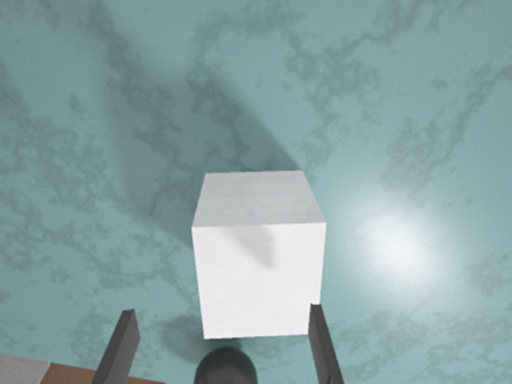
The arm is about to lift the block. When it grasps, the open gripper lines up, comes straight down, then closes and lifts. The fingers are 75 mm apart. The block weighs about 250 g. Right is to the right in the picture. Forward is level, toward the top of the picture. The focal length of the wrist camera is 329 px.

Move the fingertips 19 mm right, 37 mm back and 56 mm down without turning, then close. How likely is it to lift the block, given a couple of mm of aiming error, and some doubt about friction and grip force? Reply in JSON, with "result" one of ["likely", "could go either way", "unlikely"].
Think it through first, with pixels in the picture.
Open fingertips: (202, 295) and (318, 292)
Their height above the table: 31 mm
Way in: clear.
The fingers overlap it by 34 mm from their tips.
Width at the pads: 61 mm
Once gripped, the pads press on it head-on.
Weight: about 250 g
Center of mass: (257, 248), 34 mm horizontally from the middle of where it's gripped
The pads can hold that.
Answer: {"result": "likely"}
